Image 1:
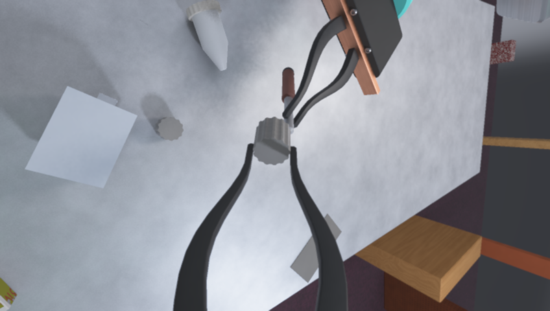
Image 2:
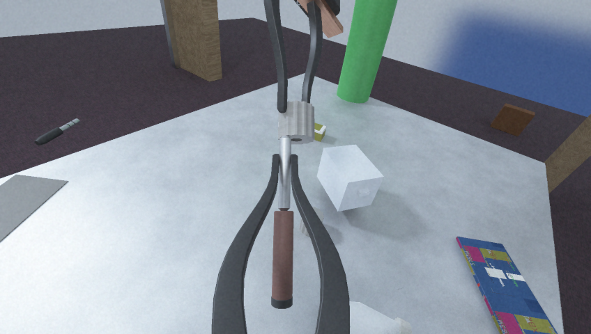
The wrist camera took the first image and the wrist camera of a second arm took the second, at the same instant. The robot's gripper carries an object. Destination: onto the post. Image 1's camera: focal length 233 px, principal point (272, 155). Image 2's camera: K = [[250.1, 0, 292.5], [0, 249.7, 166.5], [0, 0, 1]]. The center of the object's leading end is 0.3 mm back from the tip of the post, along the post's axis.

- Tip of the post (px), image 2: (285, 136)
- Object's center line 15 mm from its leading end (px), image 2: (296, 116)
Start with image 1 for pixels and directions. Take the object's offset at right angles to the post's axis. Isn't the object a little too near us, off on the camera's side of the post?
Yes
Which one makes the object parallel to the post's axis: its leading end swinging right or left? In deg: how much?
0 degrees
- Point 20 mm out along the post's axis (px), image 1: (288, 152)
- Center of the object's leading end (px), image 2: (296, 139)
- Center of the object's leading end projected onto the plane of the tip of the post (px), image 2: (296, 140)
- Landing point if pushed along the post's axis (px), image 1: (273, 130)
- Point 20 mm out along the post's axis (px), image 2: (286, 104)
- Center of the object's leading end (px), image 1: (273, 130)
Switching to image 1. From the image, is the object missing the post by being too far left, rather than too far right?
Yes
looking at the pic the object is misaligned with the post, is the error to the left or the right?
to the left
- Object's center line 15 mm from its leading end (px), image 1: (272, 145)
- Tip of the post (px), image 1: (288, 132)
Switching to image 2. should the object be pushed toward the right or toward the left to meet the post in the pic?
toward the left
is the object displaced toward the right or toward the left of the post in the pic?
toward the right
